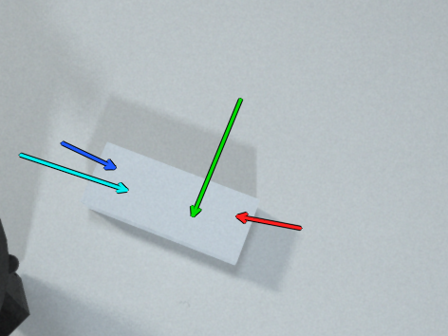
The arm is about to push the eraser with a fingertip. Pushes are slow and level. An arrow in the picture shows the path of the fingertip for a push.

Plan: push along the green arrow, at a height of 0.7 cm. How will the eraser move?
It slides, and turns clockwise by about 30° (seen from above).
